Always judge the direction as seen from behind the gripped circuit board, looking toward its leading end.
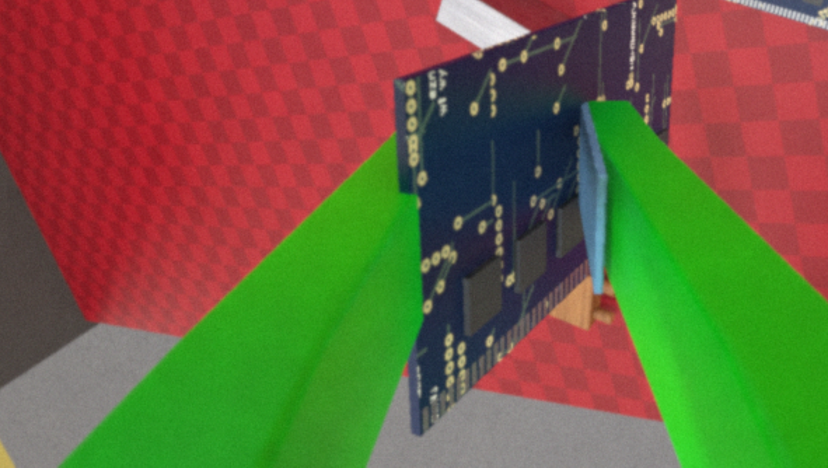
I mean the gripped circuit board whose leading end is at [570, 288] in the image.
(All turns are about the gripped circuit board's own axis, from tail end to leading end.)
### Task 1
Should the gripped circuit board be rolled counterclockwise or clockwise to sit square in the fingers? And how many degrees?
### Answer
30° counterclockwise

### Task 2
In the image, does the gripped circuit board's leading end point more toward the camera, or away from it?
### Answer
Away
